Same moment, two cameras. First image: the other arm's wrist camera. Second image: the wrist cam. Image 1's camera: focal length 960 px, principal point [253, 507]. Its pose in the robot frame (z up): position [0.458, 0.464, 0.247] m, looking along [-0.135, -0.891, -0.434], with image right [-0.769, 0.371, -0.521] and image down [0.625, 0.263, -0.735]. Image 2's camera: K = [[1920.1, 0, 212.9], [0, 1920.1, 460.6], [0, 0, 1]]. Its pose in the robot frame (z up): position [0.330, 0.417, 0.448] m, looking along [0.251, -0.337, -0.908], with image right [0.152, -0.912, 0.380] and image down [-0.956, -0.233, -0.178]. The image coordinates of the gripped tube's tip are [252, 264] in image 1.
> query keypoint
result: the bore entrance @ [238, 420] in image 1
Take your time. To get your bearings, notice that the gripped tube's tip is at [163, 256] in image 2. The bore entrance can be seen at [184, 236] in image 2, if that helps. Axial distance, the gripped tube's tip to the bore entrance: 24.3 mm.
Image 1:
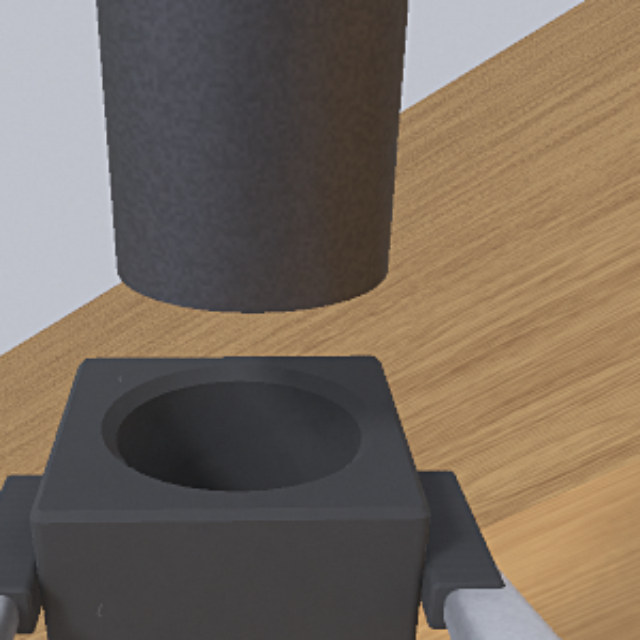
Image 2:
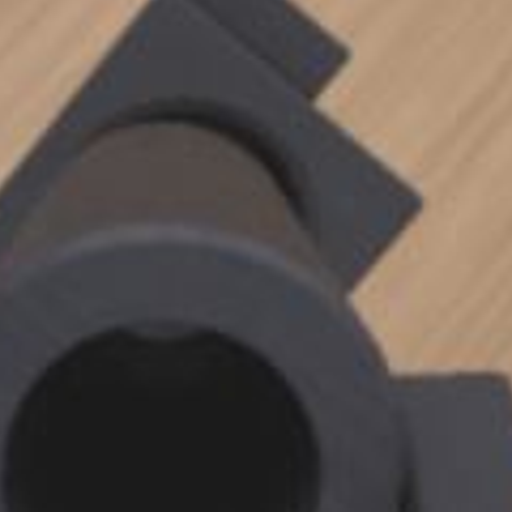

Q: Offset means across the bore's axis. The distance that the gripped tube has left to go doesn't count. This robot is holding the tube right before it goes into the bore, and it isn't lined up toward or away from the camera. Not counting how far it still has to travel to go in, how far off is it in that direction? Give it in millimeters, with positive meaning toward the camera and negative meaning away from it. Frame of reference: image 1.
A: +2.3 mm

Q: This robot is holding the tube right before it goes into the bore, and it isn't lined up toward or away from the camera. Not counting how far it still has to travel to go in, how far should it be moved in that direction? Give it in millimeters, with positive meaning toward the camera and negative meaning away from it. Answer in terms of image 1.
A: -2.3 mm

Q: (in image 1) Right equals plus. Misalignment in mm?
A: 2.0 mm

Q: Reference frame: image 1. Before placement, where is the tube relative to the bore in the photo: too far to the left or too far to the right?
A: It's too far to the right.

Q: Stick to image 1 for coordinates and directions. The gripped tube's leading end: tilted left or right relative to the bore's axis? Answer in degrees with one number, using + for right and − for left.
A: 0

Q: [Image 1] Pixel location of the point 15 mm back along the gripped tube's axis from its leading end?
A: [252, 145]

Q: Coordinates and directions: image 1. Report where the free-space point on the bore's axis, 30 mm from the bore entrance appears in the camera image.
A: [237, 216]

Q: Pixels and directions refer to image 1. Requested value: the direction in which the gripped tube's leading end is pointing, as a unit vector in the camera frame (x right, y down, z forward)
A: [0.00, 0.85, 0.53]

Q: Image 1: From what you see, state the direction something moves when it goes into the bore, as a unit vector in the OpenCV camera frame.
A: [0.00, 0.85, 0.53]

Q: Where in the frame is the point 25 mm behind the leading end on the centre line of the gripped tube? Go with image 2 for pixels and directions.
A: [163, 281]

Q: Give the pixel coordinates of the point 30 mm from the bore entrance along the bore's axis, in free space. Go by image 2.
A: [186, 261]

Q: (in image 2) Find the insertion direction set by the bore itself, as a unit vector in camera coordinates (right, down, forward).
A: [-0.02, -0.23, 0.97]

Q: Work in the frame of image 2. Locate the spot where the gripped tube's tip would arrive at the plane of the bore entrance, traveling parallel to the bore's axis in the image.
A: [163, 236]

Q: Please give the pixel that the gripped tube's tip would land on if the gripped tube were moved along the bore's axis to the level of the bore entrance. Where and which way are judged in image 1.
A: [252, 427]

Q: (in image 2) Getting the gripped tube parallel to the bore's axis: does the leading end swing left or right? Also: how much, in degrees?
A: 0°
